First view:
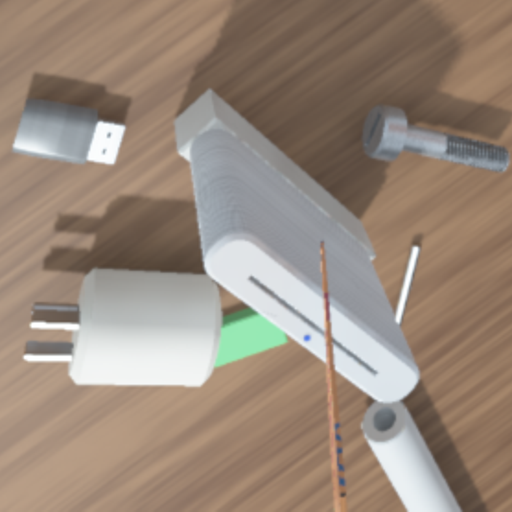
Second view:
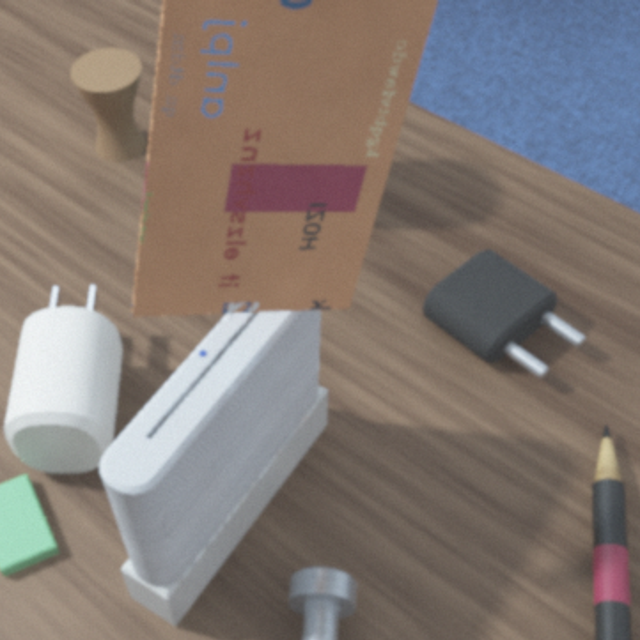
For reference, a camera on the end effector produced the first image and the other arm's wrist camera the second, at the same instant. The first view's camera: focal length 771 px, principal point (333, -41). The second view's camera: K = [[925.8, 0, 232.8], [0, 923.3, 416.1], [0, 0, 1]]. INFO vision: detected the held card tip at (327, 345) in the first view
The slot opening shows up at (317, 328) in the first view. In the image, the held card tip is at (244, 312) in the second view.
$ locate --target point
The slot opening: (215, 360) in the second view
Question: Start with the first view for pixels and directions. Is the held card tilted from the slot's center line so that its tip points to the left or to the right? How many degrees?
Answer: right, 7 degrees
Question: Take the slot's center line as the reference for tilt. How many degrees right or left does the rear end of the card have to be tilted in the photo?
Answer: 7° right.
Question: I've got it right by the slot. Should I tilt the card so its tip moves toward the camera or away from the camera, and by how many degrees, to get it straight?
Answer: Tip toward the camera, 18°
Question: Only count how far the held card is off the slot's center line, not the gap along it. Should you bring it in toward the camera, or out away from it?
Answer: Out away from it
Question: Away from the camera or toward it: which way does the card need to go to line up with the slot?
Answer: away
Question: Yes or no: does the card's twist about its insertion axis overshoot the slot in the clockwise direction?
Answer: Yes
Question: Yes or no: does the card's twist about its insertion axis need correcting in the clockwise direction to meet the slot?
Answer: No
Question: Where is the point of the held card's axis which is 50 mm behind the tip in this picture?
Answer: (338, 492)
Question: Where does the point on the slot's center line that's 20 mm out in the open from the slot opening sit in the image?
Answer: (335, 388)
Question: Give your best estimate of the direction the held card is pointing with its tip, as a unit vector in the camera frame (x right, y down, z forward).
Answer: [-0.05, -0.05, 1.00]
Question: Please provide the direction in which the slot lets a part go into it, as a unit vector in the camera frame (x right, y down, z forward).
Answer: [-0.25, -0.30, 0.92]
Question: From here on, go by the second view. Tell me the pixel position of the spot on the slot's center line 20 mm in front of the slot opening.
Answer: (208, 307)
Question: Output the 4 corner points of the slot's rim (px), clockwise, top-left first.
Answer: (271, 291), (275, 293), (153, 435), (149, 433)
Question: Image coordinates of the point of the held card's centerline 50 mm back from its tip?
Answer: (284, 109)
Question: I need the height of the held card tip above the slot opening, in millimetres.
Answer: 14.5 mm
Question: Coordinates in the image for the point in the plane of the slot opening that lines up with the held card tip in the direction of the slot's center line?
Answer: (246, 350)
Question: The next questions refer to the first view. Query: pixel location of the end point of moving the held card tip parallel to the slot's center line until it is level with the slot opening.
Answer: (314, 304)
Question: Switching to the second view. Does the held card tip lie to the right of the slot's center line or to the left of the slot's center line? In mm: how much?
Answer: right, 8.1 mm
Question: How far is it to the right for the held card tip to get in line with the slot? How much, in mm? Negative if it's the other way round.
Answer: -8.1
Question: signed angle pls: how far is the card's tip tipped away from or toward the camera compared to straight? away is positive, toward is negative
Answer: -14°
